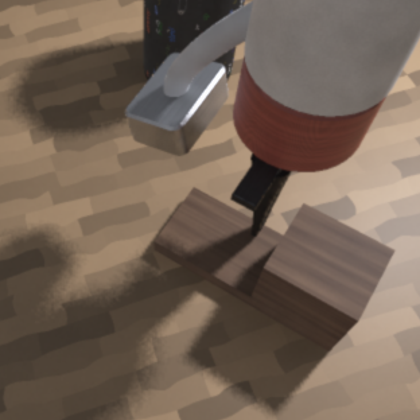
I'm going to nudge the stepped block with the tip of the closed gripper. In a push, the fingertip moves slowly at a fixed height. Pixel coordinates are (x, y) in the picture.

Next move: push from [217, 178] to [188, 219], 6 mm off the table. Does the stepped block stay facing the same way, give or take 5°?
No.

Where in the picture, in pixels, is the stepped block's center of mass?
[294, 270]
